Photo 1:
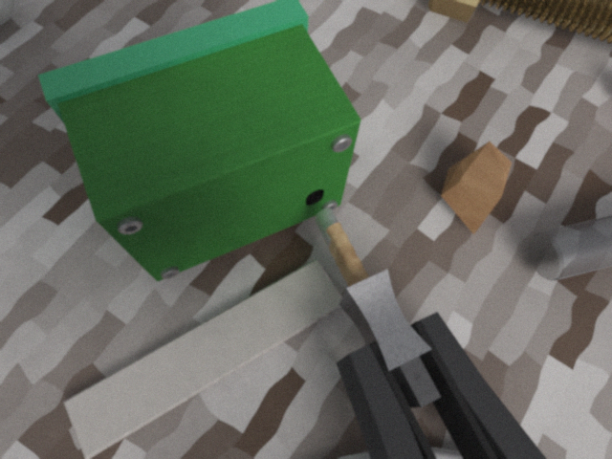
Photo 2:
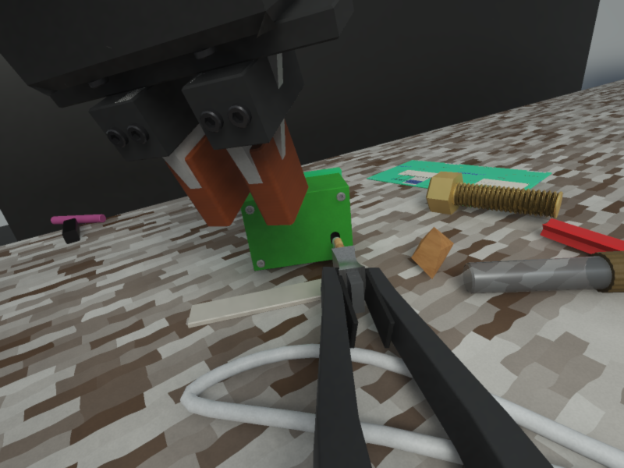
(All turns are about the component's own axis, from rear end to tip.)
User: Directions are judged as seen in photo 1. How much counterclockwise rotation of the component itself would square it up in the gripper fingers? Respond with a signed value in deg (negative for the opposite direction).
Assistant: -10
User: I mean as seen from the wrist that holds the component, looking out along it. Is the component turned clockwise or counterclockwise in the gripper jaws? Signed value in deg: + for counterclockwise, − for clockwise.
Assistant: 10
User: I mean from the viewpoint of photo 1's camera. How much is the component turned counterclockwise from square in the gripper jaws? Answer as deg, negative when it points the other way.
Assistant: 10
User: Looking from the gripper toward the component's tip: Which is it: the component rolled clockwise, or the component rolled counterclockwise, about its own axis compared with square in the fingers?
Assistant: Counterclockwise
